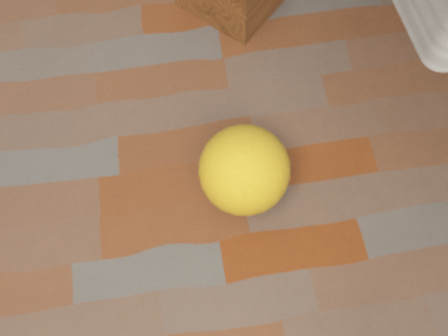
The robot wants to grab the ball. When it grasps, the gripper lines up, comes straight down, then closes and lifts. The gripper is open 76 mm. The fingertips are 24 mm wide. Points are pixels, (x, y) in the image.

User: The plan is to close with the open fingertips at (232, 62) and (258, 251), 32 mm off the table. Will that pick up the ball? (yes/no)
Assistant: no
